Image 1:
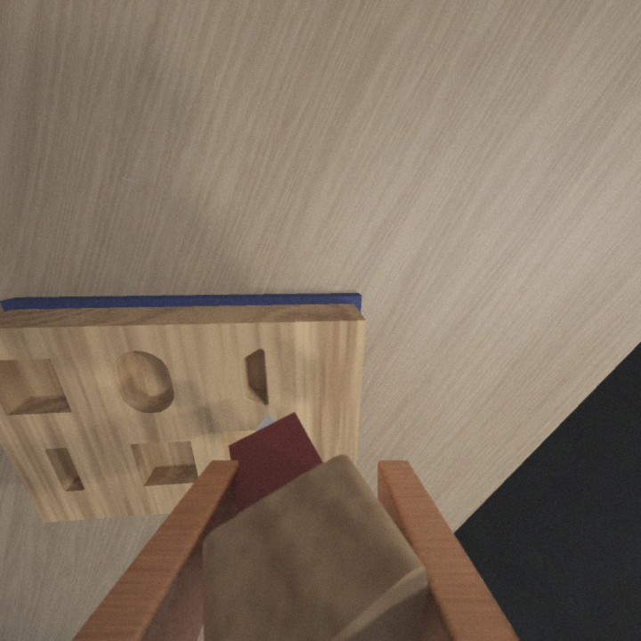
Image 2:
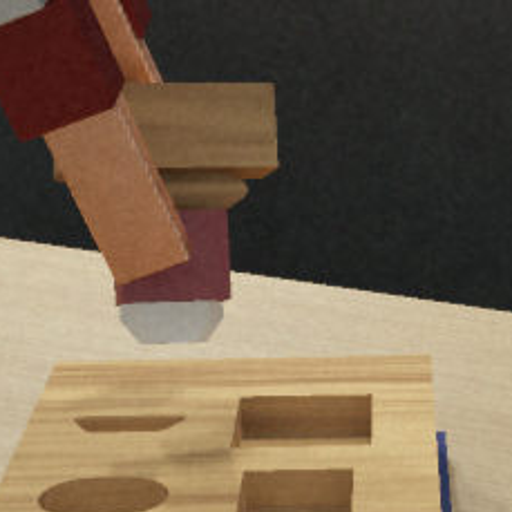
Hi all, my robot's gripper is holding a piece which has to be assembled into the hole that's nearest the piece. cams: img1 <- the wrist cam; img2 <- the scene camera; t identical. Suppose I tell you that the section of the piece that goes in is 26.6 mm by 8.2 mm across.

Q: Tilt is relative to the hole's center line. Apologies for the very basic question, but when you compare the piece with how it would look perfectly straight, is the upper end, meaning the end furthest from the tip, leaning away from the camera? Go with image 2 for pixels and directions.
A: Yes

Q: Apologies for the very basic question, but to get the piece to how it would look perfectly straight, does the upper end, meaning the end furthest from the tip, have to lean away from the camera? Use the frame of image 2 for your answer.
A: No

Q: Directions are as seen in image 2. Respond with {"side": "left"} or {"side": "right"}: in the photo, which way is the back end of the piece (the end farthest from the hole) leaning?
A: {"side": "right"}

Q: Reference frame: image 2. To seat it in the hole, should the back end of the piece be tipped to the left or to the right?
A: left

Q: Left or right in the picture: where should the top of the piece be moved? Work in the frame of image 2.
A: Left

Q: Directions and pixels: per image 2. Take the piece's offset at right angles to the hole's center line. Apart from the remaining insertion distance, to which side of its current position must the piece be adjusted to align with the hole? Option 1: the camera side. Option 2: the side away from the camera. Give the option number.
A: 1

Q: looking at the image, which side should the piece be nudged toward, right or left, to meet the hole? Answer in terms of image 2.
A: left
